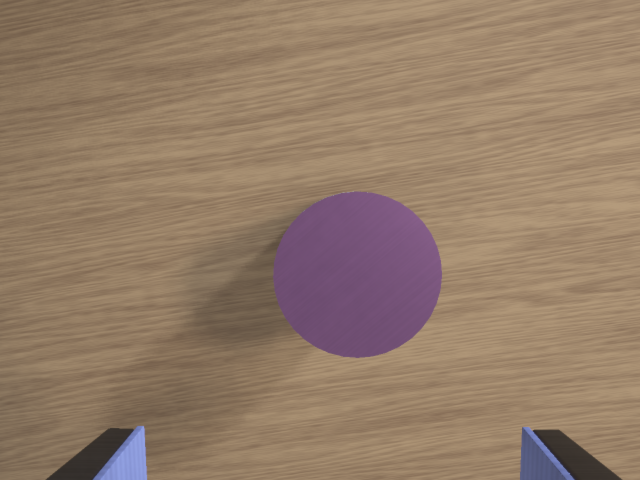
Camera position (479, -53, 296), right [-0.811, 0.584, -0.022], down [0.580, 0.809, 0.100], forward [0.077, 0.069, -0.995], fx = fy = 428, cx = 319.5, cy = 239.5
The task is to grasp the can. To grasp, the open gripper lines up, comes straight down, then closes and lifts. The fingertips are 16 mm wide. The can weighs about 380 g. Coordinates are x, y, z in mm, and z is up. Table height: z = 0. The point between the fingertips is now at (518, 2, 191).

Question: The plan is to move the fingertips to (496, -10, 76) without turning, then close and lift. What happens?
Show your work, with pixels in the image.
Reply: Open fingertips: (258, 281) and (445, 280)
Their height above the table: 76 mm
Way in: clear.
The fingers overlap it by 34 mm from their tips.
Width at the pads: 73 mm
Once gripped, the pads press on it about 5° from head-on.
Weight: about 380 g
Center of mass: (350, 258), 9 mm horizontally from the middle of where it's gripped
The pads can hold that.
Answer: It's held firmly, and lifts cleanly.
